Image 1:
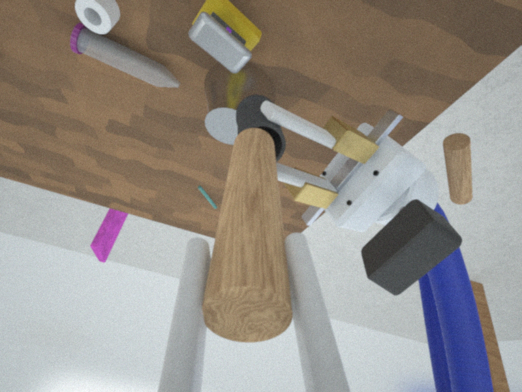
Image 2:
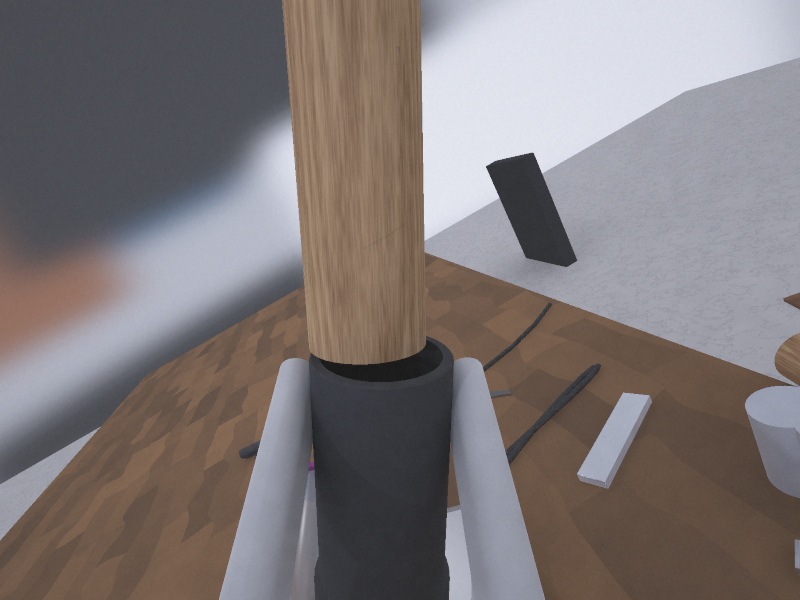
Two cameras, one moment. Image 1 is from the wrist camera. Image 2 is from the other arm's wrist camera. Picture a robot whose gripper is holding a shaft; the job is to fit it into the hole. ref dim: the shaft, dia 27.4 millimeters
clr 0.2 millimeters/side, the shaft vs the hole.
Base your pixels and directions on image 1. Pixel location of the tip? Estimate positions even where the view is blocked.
(253, 147)
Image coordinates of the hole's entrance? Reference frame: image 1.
(261, 146)
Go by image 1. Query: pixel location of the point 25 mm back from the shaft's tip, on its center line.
(253, 164)
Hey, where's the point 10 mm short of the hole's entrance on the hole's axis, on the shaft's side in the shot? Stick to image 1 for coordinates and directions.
(262, 152)
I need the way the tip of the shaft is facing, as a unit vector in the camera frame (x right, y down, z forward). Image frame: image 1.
[0.03, -0.53, 0.85]
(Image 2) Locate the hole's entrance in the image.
(381, 353)
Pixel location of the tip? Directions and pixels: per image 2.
(367, 342)
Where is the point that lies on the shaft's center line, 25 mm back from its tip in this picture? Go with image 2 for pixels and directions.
(362, 236)
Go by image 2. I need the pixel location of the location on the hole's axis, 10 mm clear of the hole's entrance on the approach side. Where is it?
(381, 311)
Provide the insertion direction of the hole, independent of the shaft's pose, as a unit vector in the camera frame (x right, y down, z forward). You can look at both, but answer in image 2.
[0.00, 0.96, 0.27]
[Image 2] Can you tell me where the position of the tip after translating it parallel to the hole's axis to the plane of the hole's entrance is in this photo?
(368, 346)
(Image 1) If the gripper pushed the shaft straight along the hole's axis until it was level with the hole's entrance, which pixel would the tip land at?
(253, 147)
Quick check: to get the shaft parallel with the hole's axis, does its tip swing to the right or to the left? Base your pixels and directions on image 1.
Left
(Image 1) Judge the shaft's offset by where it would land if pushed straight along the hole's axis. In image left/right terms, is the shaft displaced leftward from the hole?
Yes
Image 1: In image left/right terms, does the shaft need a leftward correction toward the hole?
No
